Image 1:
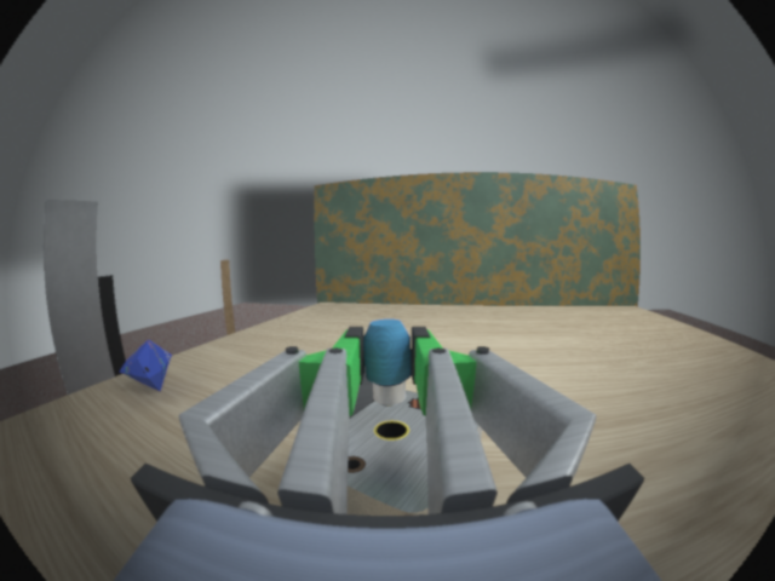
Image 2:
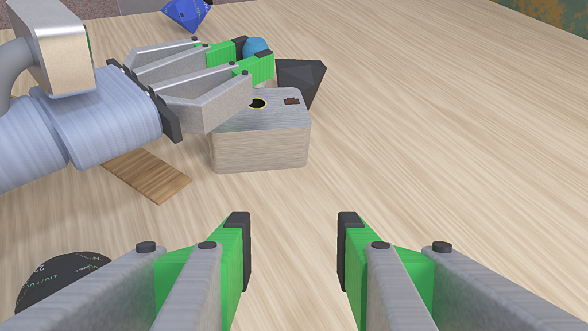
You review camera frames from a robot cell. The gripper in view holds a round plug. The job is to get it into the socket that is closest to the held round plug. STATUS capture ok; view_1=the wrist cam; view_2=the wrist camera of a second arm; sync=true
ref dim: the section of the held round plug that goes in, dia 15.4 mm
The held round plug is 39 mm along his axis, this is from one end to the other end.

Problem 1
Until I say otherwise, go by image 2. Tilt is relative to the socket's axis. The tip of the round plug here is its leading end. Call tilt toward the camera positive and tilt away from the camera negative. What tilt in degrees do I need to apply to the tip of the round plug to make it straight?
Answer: -2°
